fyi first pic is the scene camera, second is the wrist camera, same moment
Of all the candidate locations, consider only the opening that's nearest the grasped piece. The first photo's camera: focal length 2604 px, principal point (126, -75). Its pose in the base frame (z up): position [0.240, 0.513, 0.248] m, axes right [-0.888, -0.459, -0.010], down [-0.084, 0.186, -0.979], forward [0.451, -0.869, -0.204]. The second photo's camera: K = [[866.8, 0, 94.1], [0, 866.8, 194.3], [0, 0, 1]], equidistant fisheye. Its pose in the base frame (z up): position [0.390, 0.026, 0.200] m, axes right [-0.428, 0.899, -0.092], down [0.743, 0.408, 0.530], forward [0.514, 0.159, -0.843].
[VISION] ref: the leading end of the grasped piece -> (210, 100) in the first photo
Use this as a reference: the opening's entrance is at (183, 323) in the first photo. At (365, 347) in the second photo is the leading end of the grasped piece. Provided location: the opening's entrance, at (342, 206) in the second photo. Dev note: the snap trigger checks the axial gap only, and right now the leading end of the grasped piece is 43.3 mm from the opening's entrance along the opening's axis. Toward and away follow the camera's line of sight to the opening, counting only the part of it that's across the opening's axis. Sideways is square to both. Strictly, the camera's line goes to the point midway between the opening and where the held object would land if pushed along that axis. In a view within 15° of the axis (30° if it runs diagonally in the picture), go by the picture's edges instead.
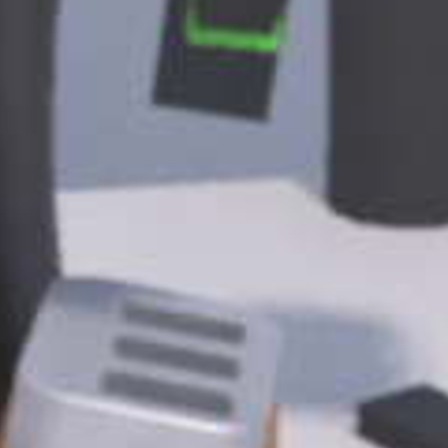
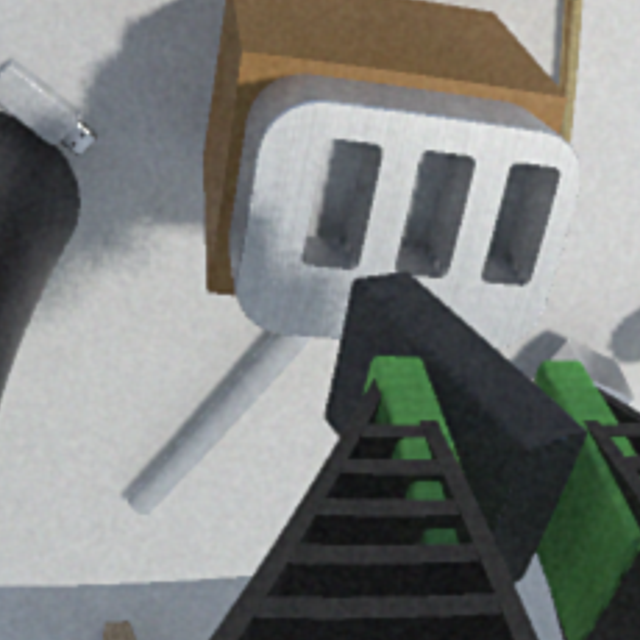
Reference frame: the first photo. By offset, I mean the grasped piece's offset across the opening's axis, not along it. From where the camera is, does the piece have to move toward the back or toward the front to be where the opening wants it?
front
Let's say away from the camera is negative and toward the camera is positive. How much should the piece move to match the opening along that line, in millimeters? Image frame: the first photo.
+4.2 mm
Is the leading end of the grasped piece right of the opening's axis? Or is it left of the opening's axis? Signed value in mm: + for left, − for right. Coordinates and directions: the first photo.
2.9
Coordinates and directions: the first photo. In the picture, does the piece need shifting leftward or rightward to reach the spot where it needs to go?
It needs shifting rightward.
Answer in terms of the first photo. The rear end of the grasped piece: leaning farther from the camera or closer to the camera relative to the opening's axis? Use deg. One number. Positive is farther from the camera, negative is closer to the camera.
-20
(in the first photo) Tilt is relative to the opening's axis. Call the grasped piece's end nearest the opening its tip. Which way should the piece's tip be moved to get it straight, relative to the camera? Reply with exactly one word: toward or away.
toward
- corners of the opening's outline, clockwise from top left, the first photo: (124, 301), (247, 326), (244, 346), (118, 321)
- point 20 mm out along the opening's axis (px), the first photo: (202, 225)
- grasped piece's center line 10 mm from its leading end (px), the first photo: (217, 57)
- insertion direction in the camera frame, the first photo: [-0.17, 0.96, 0.22]
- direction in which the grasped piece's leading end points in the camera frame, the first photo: [-0.12, 0.84, 0.53]
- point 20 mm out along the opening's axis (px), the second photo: (365, 255)
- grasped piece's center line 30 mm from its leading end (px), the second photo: (498, 491)
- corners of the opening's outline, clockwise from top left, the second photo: (324, 137), (384, 144), (358, 270), (300, 264)
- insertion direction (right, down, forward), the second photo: [0.08, -0.37, 0.93]
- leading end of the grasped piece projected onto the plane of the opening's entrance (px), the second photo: (316, 219)
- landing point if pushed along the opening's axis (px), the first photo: (170, 312)
